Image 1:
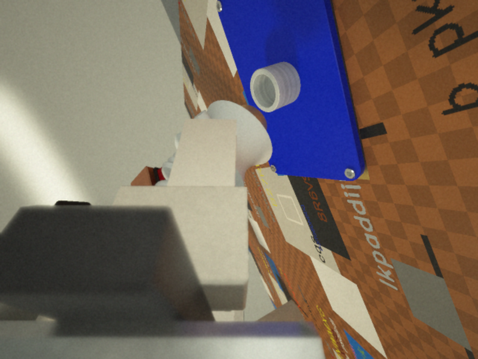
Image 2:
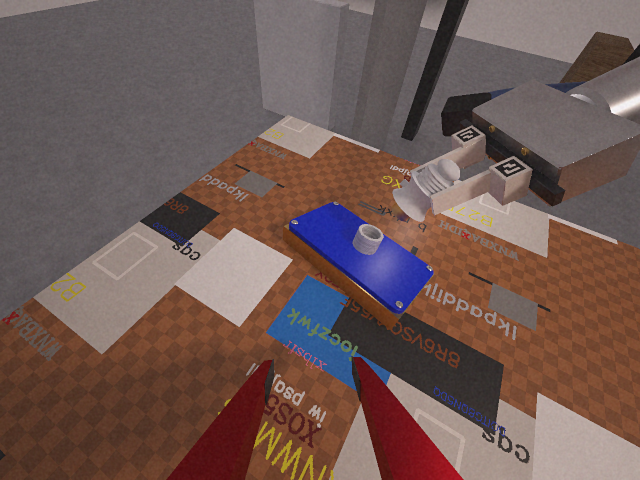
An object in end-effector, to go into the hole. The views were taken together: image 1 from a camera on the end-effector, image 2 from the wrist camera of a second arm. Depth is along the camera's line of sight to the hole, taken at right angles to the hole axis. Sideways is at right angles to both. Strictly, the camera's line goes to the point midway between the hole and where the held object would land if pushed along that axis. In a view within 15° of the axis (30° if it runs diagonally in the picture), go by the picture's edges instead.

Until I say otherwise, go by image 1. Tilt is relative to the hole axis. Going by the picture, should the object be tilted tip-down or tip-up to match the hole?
tip-down
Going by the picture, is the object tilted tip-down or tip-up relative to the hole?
tip-up
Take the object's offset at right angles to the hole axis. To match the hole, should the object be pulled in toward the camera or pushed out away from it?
Pushed out
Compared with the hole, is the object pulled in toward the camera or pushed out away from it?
Pulled in
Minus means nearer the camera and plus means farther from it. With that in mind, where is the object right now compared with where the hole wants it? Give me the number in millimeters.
-11.8 mm
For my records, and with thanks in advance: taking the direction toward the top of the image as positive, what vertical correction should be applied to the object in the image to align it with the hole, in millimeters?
+10.5 mm
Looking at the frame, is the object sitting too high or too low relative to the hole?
Too low
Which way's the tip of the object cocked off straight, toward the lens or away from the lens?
Away
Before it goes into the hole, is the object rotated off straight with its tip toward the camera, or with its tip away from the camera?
It's rotated with its tip away from the camera.
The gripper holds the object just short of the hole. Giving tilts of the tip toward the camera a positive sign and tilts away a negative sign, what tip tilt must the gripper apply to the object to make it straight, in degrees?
+7°
